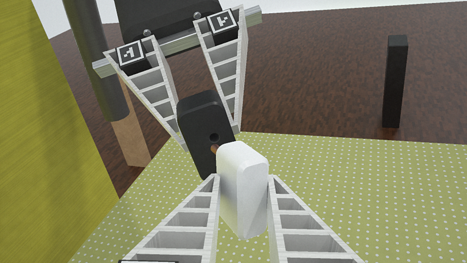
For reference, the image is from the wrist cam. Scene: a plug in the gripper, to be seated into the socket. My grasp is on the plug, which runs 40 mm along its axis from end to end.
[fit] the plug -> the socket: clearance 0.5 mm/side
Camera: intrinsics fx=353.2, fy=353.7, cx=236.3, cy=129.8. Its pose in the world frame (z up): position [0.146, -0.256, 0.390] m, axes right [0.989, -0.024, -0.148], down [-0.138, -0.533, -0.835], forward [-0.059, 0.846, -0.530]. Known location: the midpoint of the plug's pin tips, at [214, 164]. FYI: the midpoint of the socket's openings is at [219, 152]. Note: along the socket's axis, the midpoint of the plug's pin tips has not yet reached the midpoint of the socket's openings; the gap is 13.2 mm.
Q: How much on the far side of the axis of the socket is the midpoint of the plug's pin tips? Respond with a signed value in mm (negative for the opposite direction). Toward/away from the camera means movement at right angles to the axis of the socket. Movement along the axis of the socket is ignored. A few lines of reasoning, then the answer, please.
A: Tip at [214, 164], socket at [219, 152]
Gap along the axis ≈ 13.2 mm
Pushed straight in, it lands at [211, 151]
Its miss has a component of 2.4 px nearer to the camera
Scale that way ≈ 1.58 px/mm
Offset = 2.4 / 1.58 = 1.5 mm
=> -1.5
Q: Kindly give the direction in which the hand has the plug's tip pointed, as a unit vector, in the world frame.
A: [-0.48, 0.87, -0.09]
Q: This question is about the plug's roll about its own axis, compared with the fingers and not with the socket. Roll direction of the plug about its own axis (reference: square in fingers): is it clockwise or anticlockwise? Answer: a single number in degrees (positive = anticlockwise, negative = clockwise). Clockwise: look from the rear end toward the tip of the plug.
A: +2
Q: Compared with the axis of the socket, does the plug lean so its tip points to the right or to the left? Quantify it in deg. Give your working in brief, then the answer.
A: Tip at [214, 164]
30 mm back along its center line: [243, 191]
If it were straight, that would be at [223, 200]
The difference has a component of 21.8 px to the right
At about 2.27 px/mm, that's 21.8 / 2.27 = 9.6 mm
Its rear end leans asin(9.6 / 30) = 19° that way, so its tip points to the left
=> Left, 19°
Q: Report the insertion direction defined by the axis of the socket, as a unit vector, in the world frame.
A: [-0.17, 0.98, -0.08]
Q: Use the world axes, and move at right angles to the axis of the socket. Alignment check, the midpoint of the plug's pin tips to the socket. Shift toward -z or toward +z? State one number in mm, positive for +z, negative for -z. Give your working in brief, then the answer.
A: Move to the right ≈ 4.2 mm, along [0.98, 0.18, 0.03]
Move further from the camera ≈ 1.5 mm, along [0.05, -0.07, -1.00]
z: 4.2 × 0.03 + 1.5 × -1.0 = -1.4 mm
=> -1.4
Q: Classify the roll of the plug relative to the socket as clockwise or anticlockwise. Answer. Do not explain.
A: Clockwise
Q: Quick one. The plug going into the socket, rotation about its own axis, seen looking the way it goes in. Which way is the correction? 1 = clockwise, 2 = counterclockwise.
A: 2
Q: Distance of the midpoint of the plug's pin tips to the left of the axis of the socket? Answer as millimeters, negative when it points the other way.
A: +4.2
